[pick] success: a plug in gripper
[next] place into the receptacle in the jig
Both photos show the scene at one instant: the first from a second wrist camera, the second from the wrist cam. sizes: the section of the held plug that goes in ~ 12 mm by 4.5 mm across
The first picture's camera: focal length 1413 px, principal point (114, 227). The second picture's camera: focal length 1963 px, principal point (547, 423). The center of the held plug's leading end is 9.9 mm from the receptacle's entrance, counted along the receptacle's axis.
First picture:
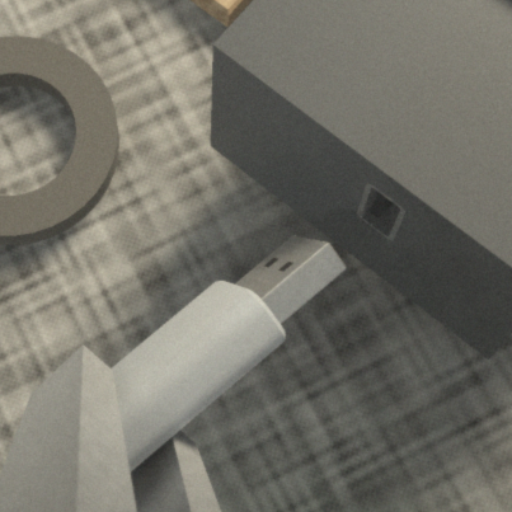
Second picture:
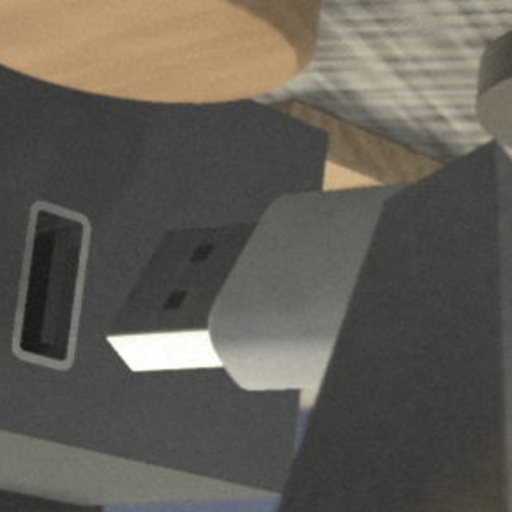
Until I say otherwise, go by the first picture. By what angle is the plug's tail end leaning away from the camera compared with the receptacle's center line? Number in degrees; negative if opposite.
1
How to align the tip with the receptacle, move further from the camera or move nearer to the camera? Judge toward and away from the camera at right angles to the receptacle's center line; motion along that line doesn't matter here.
Further
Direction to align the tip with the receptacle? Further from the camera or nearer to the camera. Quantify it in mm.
Further, 1.2 mm
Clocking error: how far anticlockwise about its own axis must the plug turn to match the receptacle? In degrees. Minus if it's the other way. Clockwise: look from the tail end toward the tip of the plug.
29
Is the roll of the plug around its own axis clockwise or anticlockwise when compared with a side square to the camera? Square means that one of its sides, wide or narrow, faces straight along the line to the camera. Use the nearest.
Clockwise
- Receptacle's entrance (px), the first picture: (380, 212)
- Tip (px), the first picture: (320, 250)
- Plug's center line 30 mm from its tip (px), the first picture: (148, 395)
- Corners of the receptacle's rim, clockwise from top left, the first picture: (371, 186), (401, 208), (388, 237), (361, 216)
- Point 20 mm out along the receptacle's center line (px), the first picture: (287, 322)
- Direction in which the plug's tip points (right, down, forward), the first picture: [0.77, -0.62, 0.16]
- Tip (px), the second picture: (149, 300)
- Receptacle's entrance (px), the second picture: (51, 285)
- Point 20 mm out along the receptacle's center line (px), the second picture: (207, 260)
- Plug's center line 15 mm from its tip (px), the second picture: (294, 289)
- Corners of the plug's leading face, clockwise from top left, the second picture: (165, 229), (193, 267), (132, 372), (102, 335)
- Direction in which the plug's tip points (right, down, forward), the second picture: [-0.86, 0.02, 0.51]
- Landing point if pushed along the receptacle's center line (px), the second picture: (74, 311)
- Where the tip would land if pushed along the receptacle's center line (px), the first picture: (366, 196)
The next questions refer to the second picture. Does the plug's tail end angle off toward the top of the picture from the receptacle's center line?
No
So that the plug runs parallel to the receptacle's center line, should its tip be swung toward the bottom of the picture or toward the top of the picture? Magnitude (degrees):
Down, 3°
